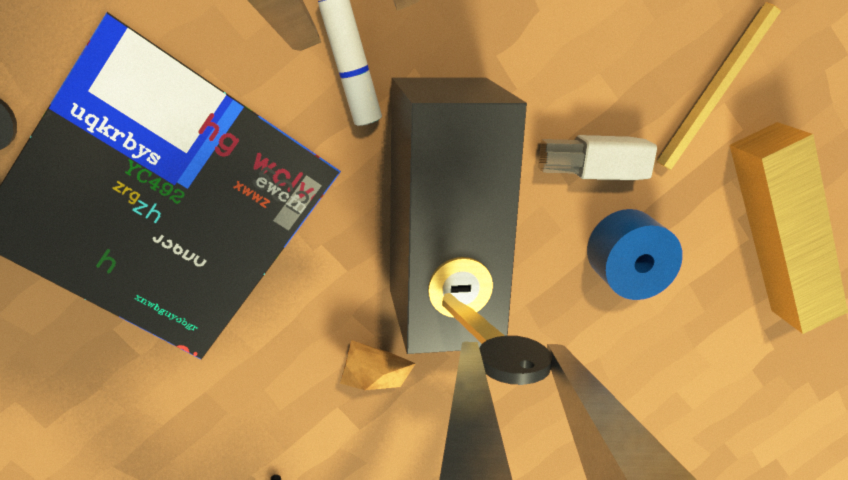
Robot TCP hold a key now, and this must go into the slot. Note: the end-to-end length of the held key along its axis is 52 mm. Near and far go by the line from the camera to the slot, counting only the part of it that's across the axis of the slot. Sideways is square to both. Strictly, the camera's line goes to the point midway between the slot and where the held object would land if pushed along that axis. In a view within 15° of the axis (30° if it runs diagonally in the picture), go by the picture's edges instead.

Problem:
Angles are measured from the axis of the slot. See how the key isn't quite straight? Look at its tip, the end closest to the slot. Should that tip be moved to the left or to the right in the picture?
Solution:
Right
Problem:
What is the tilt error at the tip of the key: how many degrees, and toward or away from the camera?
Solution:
6° toward the camera
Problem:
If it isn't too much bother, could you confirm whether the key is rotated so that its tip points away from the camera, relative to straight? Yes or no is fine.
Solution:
No
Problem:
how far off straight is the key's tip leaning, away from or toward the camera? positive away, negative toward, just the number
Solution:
-6°
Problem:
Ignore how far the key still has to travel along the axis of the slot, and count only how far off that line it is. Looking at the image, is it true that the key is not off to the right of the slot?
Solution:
Yes
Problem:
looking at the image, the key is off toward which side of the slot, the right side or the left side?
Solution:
the left side
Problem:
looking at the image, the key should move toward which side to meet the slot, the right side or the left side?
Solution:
the right side
